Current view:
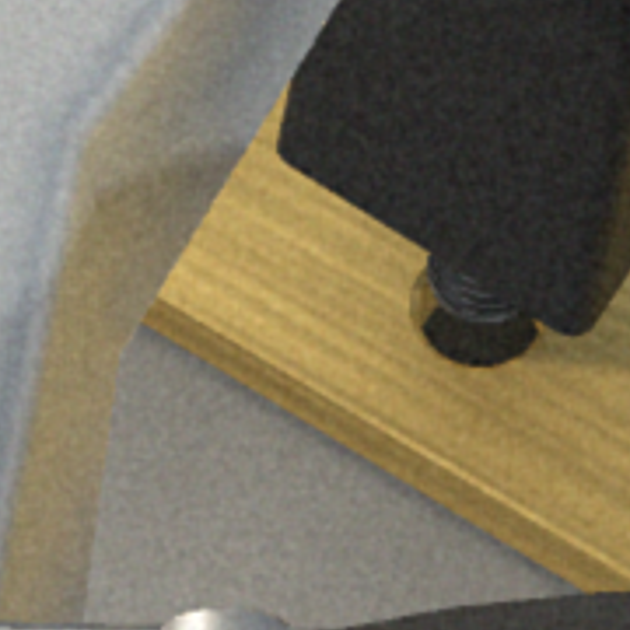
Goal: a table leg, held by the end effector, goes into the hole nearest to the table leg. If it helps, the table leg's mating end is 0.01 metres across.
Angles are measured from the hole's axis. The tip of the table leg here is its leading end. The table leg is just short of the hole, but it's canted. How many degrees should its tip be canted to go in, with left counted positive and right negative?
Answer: -6°

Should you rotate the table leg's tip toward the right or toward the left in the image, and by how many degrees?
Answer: Toward the right, 6°
